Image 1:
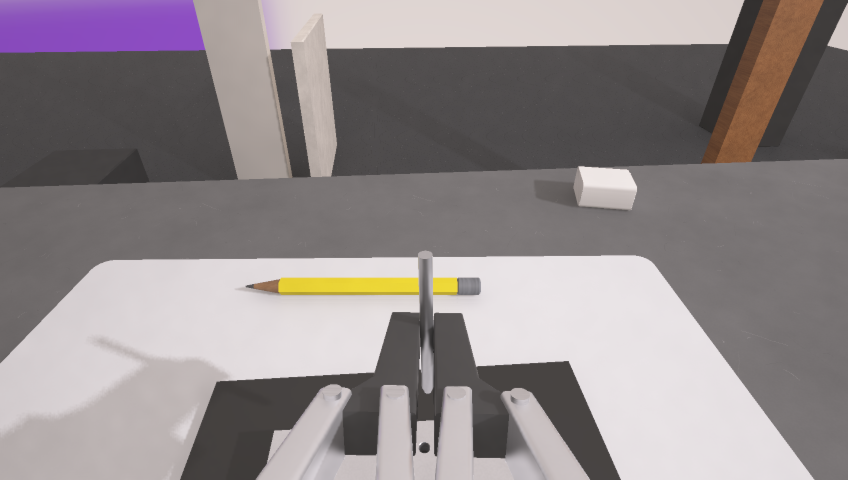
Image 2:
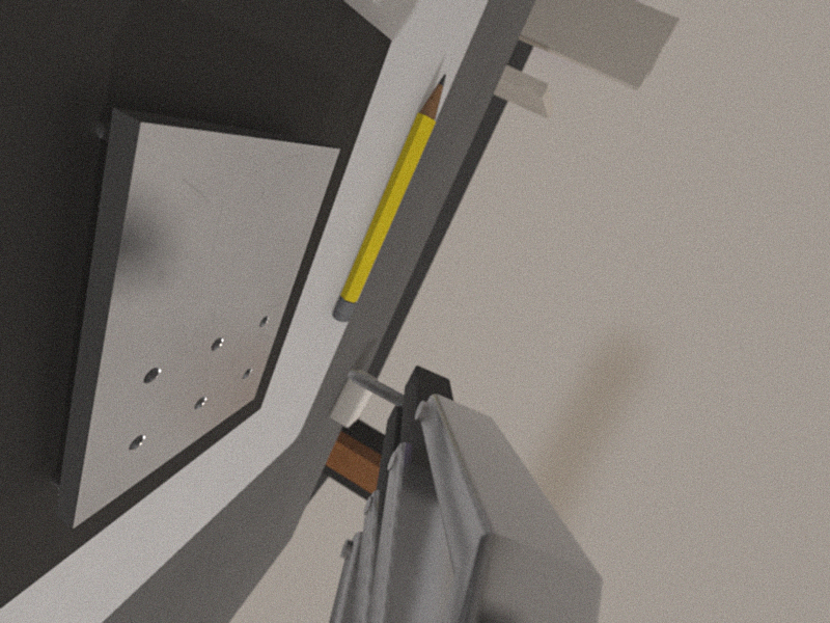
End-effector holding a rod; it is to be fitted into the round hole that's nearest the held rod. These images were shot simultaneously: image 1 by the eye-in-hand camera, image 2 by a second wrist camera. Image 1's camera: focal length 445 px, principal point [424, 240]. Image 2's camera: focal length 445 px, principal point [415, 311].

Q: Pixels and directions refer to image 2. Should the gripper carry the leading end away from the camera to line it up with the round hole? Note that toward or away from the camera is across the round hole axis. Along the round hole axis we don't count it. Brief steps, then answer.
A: Image 2: leading end at [349, 373], round hole at [264, 321]
Image 1: leading end at [427, 390], round hole at [424, 447]
Let g be the gap along the axis, d the offset away from image 2's camera, and s the offset downward in image 2
s ≈ 0.4 mm
In image 2 it looks 32.4 mm out along the axis: 0.92 g + 0.4 d = 32.4
In image 1 it looks 18.7 mm out along the axis: 0.51 g + 0.75 d - 0.41 s = 18.7
Solving: g = 34.5 mm, d = 1.7 mm
=> No
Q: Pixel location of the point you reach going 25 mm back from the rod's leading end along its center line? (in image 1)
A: [426, 340]
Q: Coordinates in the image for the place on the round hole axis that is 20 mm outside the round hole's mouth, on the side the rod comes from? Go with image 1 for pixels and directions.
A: [424, 417]
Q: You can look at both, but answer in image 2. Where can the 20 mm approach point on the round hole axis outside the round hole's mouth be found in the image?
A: [312, 350]
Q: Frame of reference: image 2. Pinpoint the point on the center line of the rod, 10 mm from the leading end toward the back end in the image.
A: [375, 387]
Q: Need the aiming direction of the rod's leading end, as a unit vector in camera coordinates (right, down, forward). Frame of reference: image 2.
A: [-0.89, -0.45, 0.11]
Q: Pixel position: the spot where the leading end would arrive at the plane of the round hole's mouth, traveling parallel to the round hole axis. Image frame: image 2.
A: [265, 323]
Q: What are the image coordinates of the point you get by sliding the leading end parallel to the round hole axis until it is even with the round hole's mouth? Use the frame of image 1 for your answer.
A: [426, 445]
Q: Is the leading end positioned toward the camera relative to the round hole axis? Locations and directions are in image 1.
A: No
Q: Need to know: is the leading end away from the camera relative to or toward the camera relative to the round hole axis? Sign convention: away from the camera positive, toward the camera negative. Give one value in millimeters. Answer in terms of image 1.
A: 1.0
